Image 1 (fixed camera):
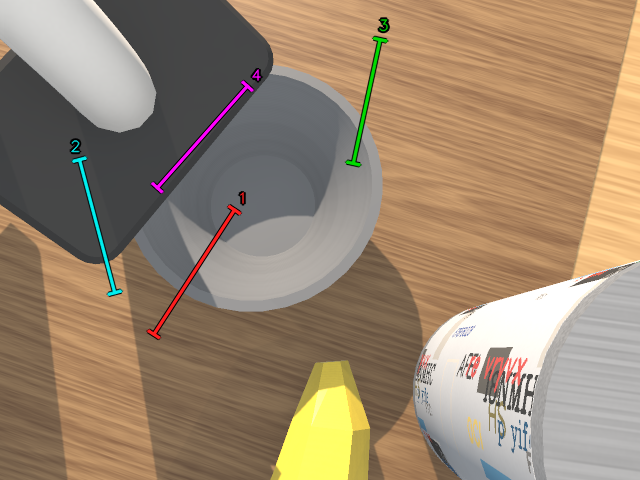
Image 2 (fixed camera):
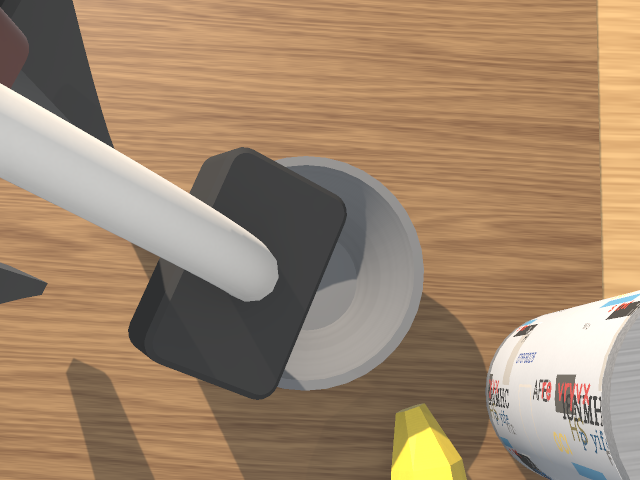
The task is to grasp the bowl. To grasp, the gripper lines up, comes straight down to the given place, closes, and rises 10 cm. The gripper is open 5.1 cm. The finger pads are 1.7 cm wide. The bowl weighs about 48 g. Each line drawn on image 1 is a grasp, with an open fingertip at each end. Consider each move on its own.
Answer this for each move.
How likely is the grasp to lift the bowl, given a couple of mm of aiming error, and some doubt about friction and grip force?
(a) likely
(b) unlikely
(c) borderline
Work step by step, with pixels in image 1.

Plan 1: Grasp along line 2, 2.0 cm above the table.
Open fingertips: (79, 159) and (114, 292)
Way in: clear.
Between the pads: nothing. They close 0.6 cm to the side of it.
Answer: b

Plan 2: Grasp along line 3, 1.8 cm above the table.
Open fingertips: (353, 163) and (380, 39)
Way in: a finger hits the bowl at (373, 162).
Answer: b
